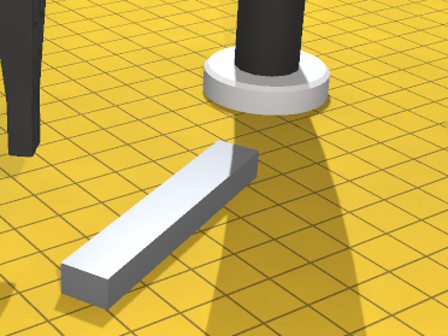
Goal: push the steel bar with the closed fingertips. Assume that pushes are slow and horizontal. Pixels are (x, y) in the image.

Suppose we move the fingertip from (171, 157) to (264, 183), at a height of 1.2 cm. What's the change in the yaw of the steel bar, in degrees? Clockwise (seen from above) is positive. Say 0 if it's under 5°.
30
